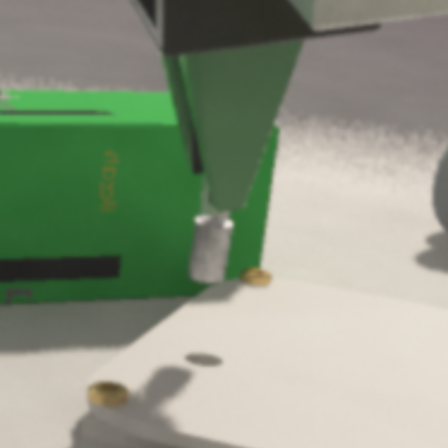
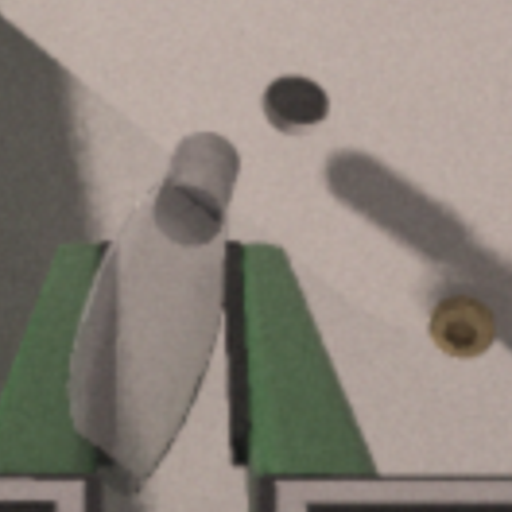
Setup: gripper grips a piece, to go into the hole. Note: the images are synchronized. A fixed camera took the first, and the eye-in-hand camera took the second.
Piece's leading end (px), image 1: [205, 276]
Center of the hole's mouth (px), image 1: [203, 359]
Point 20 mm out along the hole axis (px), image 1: [221, 225]
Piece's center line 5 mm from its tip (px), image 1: [210, 243]
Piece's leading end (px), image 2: [207, 159]
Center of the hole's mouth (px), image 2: [296, 106]
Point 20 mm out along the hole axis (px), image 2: [244, 235]
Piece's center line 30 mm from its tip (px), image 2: [126, 395]
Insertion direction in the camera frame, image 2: [0.24, -0.40, 0.88]
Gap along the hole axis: 11.1 mm
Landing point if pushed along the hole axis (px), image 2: [238, 92]
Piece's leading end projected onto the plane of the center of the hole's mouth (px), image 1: [196, 348]
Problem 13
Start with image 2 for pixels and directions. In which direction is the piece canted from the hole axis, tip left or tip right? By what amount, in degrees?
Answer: Left, 3°
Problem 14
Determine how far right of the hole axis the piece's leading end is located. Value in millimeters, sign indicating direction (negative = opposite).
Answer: -4.8
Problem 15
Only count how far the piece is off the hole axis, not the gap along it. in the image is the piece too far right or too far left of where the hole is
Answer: too far left
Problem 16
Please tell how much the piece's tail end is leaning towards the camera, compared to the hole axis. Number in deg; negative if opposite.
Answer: 1
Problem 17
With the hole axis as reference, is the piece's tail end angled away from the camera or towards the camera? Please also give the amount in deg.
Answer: Towards, 1°
